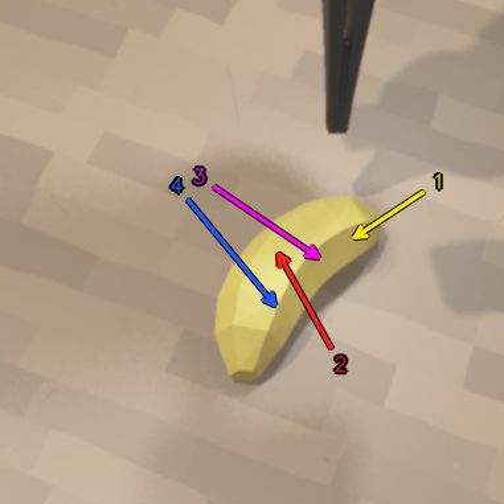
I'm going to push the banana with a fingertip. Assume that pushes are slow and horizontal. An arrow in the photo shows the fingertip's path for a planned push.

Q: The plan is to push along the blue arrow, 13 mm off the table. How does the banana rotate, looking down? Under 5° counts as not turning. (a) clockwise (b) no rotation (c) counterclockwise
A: c
